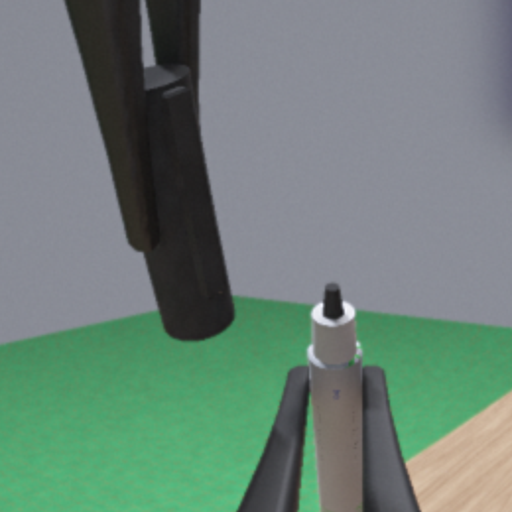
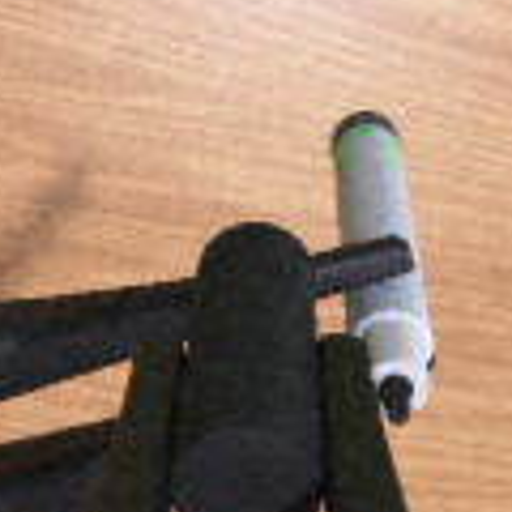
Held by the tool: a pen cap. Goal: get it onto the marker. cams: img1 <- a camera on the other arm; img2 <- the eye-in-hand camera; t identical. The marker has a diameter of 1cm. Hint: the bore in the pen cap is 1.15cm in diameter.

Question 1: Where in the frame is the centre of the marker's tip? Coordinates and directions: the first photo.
(332, 286)
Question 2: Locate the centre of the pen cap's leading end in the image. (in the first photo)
(199, 319)
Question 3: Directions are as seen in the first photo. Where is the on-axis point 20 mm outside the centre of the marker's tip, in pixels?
(329, 202)
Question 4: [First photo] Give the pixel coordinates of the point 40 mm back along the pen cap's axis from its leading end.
(156, 130)
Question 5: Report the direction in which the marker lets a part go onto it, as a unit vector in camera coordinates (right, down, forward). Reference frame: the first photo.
[0.01, 0.82, 0.57]
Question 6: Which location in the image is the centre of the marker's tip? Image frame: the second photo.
(398, 416)
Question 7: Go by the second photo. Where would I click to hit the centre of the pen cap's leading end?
(255, 275)
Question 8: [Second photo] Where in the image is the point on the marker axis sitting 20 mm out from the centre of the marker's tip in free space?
(409, 507)
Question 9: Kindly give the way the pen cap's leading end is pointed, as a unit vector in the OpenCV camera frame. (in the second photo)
[-0.01, -0.38, 0.93]
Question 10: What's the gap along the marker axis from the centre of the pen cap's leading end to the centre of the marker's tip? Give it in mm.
1 mm
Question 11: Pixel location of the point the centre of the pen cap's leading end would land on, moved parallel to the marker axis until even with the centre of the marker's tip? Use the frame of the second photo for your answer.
(255, 270)
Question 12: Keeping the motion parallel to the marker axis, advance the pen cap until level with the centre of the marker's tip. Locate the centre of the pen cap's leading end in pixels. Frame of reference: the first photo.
(200, 325)
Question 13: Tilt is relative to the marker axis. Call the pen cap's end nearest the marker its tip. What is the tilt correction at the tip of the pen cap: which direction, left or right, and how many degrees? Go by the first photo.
Left, 3°
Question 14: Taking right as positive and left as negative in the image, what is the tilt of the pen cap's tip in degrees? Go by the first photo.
3°
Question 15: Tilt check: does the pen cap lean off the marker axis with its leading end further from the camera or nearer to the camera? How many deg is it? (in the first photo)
nearer, 1°
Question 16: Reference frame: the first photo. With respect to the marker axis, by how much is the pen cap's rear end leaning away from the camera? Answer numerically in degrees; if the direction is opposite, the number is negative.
1
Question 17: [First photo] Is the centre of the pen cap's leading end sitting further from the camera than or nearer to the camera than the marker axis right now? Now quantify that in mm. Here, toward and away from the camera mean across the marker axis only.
nearer, 9 mm
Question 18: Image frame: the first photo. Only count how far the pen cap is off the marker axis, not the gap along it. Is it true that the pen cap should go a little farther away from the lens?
Yes
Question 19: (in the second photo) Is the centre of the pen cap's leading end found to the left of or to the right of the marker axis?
left
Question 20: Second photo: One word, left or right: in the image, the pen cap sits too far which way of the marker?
left
